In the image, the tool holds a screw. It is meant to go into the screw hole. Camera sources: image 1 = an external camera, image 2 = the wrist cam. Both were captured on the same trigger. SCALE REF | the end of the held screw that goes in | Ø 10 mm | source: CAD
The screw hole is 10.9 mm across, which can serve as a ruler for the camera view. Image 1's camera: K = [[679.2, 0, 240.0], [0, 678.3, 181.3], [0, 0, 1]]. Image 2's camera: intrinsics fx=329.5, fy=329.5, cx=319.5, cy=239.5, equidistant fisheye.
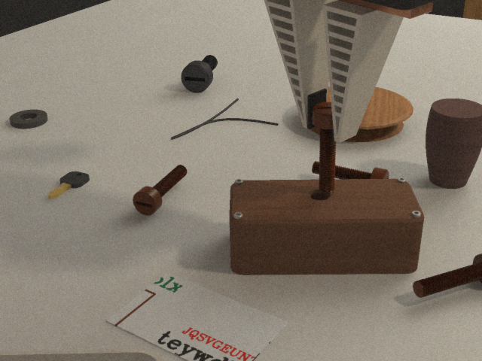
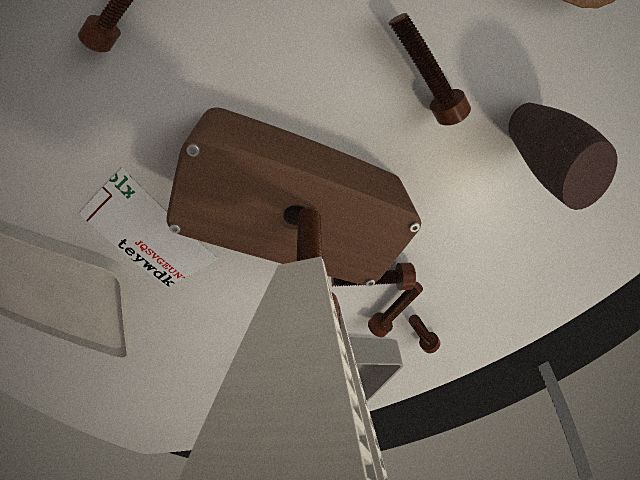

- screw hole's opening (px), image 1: (319, 194)
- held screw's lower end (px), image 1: (326, 189)
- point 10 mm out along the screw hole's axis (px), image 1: (320, 180)
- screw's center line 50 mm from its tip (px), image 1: (328, 117)
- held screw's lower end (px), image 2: (309, 215)
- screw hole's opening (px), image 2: (295, 217)
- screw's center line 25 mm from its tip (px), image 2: (309, 257)
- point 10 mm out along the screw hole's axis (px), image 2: (295, 231)
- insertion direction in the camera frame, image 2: [-0.08, -0.66, 0.75]
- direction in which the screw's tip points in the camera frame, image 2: [-0.03, -0.68, 0.73]
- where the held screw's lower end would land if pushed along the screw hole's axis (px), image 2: (309, 213)
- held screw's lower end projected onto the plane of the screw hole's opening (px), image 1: (326, 191)
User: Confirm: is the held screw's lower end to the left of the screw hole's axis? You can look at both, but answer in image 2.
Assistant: no
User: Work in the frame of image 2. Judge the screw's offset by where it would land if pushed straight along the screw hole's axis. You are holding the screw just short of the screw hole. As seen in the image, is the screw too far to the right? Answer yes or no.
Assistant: Yes
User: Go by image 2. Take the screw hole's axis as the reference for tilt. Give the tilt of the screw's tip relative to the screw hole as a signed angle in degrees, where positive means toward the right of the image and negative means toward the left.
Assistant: +3°
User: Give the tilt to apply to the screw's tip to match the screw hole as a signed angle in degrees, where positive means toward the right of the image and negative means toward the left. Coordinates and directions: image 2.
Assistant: -3°
